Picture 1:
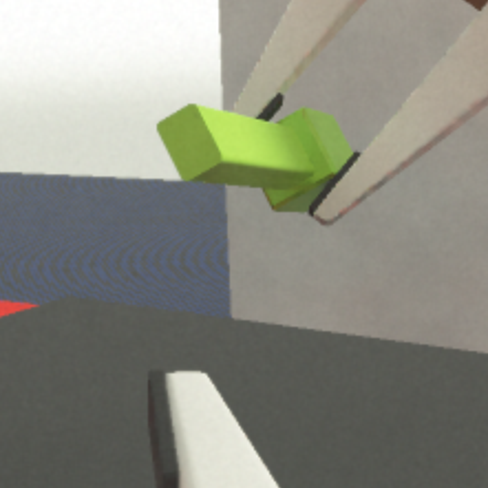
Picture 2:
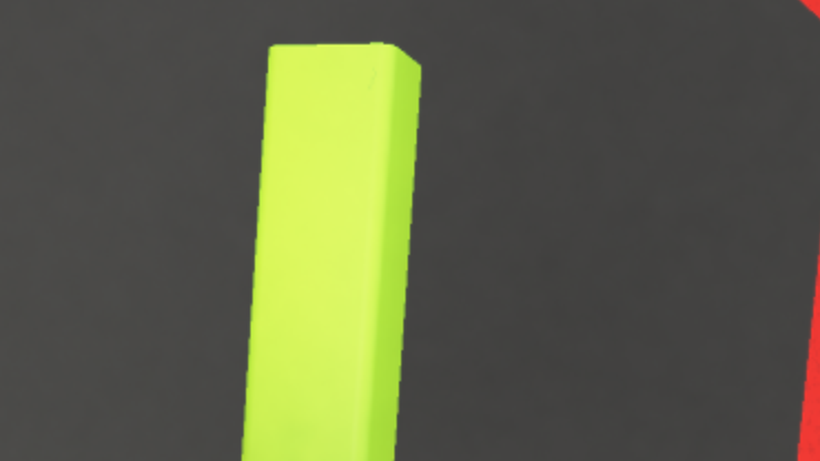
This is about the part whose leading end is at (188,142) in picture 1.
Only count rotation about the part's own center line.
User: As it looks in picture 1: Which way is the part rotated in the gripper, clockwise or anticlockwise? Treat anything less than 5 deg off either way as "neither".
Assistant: Clockwise
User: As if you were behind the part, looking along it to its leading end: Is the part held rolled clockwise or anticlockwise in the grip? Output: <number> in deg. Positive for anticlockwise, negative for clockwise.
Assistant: 24
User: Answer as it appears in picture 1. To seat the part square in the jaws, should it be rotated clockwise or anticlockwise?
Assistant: Anticlockwise
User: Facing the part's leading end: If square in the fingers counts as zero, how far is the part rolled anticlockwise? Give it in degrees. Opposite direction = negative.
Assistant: -24
